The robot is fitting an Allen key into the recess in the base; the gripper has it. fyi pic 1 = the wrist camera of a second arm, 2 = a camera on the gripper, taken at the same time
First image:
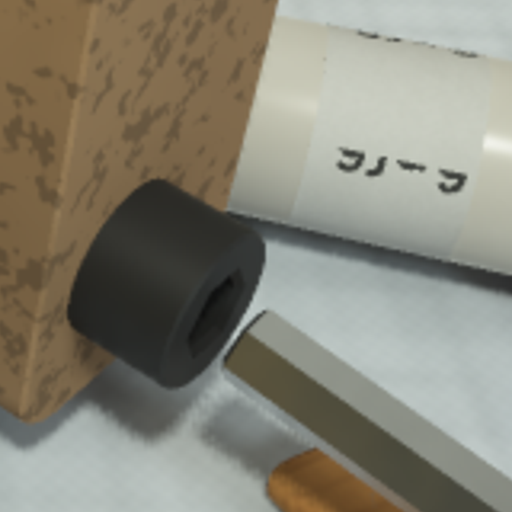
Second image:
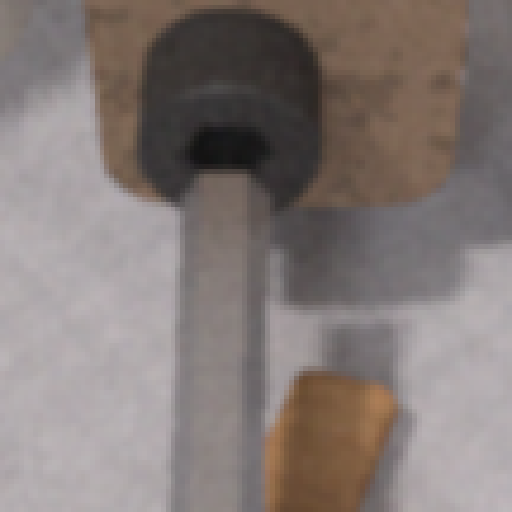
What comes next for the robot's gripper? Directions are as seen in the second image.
Tilt the Allen key's back end 7° closer to the camera, pivoting on its tip. Move the Allen key 1 mm closer to the camera. Then push it straight in.

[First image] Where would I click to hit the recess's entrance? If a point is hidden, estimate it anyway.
(216, 313)

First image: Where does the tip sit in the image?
(242, 340)

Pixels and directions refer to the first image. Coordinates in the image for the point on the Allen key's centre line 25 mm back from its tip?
(460, 498)

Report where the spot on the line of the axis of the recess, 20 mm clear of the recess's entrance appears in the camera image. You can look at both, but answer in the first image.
(392, 419)

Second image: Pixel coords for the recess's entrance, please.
(228, 158)

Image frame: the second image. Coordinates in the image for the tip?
(226, 193)

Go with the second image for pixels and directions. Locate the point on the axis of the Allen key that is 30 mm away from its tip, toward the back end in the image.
(218, 444)

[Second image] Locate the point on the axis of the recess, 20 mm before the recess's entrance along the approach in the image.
(222, 305)

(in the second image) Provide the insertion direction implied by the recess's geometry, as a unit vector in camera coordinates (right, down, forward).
[0.02, -0.86, 0.52]

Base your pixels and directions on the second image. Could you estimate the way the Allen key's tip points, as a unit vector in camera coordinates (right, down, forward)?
[0.02, -0.91, 0.41]

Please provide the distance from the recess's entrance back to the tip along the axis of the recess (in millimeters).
3 mm

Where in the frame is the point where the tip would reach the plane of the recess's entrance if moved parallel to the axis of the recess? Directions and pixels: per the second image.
(227, 168)

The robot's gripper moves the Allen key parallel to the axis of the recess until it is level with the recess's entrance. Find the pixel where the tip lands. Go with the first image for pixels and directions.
(213, 323)

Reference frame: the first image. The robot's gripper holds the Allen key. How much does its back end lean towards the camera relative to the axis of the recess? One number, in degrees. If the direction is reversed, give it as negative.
-5

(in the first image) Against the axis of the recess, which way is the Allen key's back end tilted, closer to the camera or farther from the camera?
farther

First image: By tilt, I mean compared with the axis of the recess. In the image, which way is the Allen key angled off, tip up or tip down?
Tip up

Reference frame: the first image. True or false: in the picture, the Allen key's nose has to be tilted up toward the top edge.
False
